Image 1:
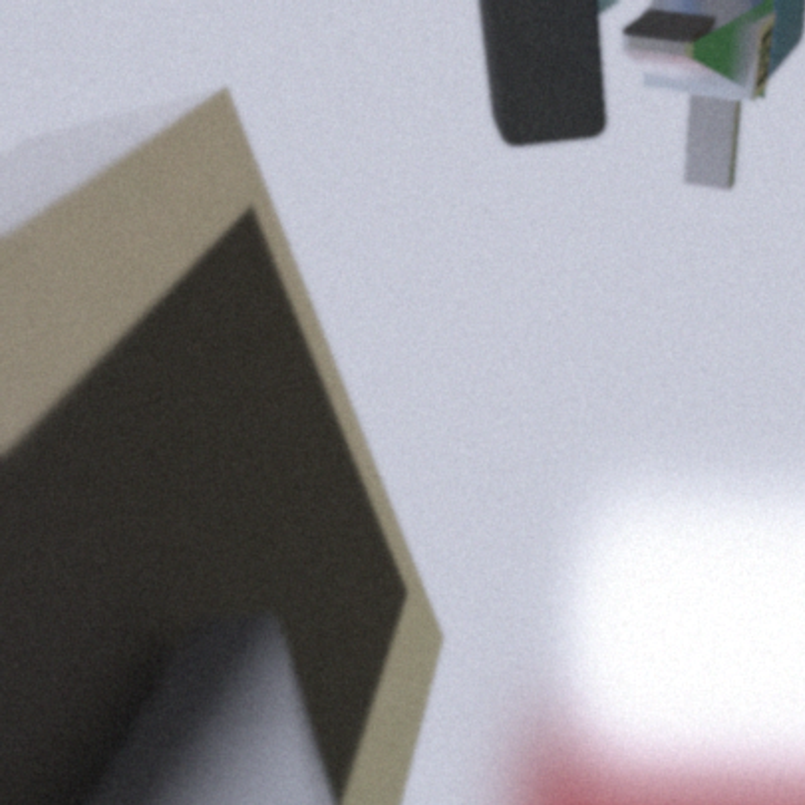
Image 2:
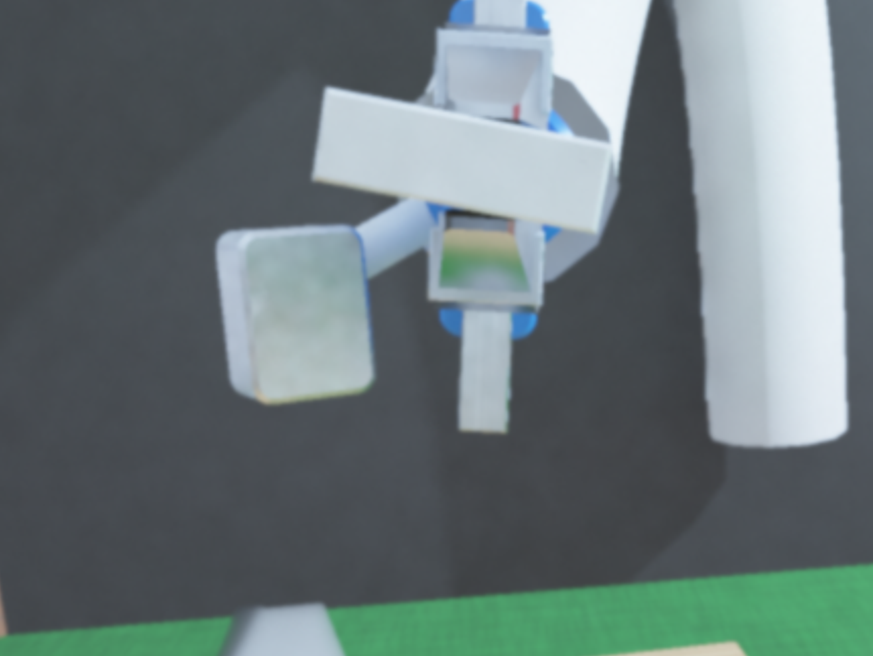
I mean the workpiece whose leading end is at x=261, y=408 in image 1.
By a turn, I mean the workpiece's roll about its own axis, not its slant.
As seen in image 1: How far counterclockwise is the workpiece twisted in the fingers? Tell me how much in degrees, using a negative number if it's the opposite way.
7.4

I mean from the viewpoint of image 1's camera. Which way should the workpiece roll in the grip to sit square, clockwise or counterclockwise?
clockwise

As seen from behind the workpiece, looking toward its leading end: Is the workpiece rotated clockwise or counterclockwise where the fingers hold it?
counterclockwise

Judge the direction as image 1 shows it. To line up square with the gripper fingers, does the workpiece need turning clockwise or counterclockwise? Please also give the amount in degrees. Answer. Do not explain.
clockwise, 7.4°
